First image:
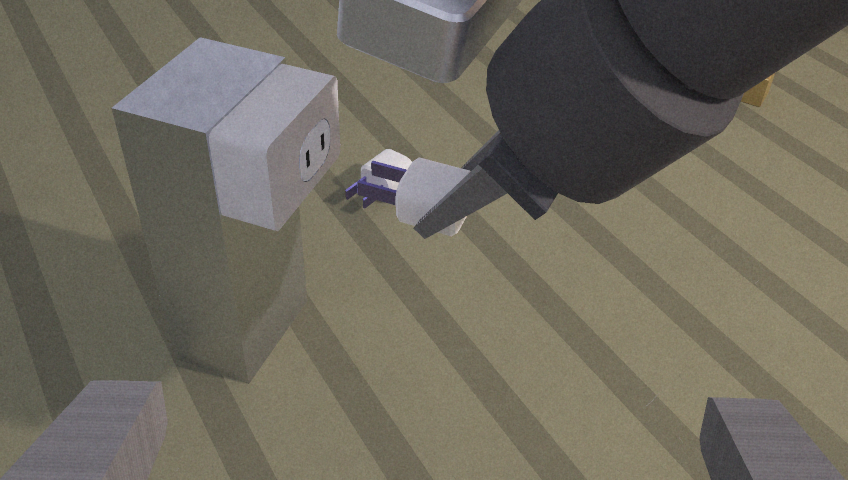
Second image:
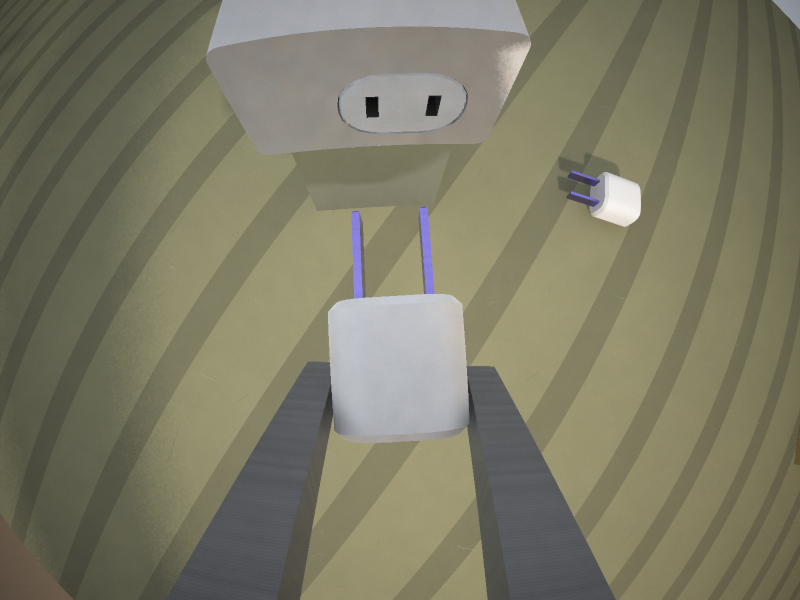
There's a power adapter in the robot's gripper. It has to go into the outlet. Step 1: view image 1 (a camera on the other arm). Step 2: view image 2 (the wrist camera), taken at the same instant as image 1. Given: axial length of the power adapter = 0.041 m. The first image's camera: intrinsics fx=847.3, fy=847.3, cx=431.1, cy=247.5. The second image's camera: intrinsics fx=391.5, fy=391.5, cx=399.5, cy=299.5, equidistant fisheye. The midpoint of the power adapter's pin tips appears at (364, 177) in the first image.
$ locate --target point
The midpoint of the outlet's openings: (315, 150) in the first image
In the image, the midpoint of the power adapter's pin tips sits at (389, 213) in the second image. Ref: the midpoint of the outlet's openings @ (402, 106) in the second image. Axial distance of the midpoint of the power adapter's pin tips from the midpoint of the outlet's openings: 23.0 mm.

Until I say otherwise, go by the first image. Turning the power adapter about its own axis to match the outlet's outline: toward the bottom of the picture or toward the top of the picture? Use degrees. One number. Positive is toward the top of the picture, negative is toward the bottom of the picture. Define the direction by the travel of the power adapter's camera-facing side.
3

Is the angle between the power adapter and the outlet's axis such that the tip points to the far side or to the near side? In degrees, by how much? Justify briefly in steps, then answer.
If it were straight, the power adapter would be seen about 70° from end-on
It's seen about 70° from end-on
Its rear end leans 70 - 70 = 0°
So: 0°

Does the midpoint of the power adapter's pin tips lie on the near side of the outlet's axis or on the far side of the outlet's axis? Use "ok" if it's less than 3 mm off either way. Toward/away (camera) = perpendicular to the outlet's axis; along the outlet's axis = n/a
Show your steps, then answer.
The first image: tip at (364, 177), outlet at (315, 150)
The second image: tip at (389, 213), outlet at (402, 106)
Let g be the gap along the axis, d the offset away from the first image's camera, and s the offset downward in the first image
s ≈ 5.3 mm
In the first image it looks 20.7 mm out along the axis: 0.92 g + 0.4 d = 20.7
In the second image it looks -4.3 mm across the axis (right is positive): 0.7 d - 0.71 s = -4.3
Solving: g = 22.8 mm, d = -0.8 mm
So: ok
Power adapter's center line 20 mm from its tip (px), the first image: (412, 190)
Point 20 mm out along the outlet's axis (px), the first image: (361, 162)
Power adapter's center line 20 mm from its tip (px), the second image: (395, 316)
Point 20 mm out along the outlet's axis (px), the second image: (410, 191)
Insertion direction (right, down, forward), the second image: [-0.07, -0.99, 0.14]
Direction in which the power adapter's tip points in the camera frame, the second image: [-0.06, -0.99, 0.14]
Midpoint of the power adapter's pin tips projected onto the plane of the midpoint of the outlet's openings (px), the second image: (383, 116)
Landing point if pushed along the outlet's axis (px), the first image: (311, 163)
